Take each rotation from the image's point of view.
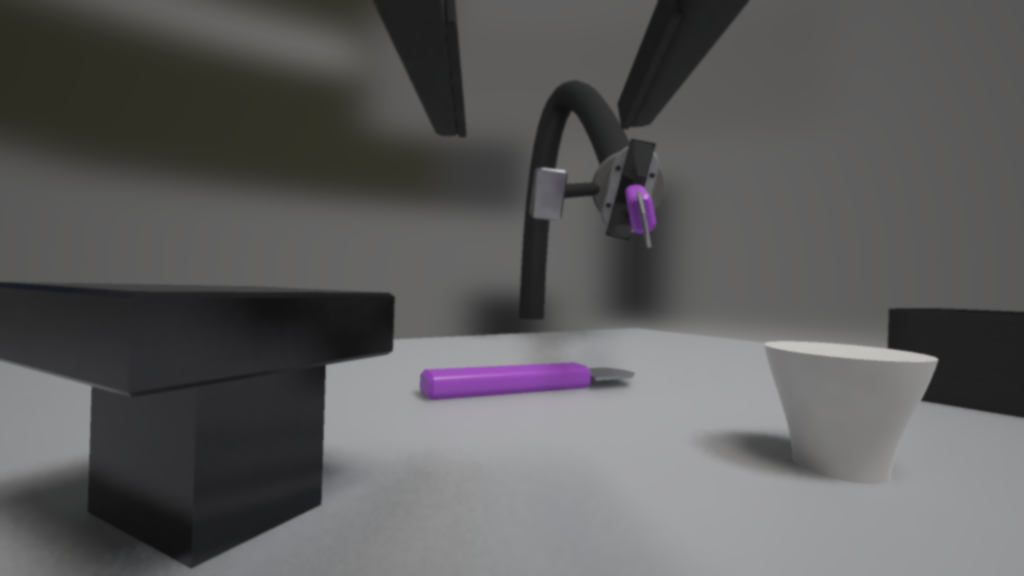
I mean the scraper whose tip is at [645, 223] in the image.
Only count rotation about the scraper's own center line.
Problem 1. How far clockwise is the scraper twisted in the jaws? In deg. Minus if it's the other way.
-26

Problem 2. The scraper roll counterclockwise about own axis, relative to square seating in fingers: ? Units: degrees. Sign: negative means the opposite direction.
26
